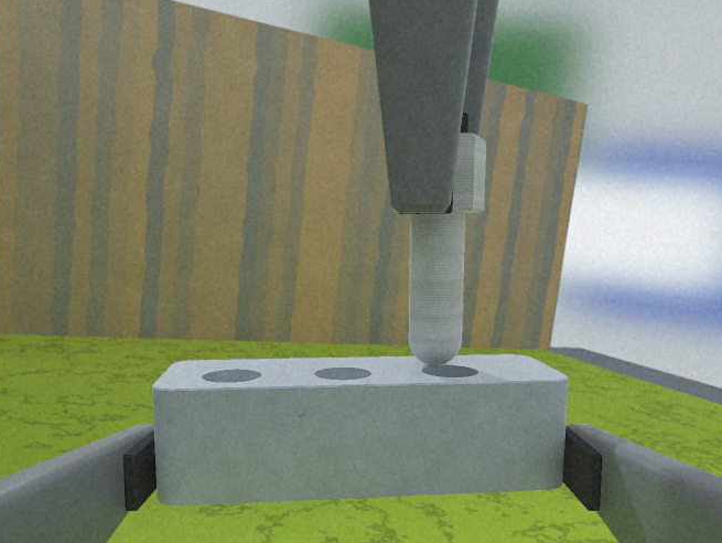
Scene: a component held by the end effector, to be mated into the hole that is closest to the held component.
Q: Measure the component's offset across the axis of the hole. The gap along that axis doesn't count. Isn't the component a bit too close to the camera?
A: No
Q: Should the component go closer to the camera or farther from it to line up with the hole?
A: Closer
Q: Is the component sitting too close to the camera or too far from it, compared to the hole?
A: Too far
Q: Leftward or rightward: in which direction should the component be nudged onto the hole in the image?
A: Rightward
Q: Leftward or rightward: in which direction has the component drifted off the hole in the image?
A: Leftward
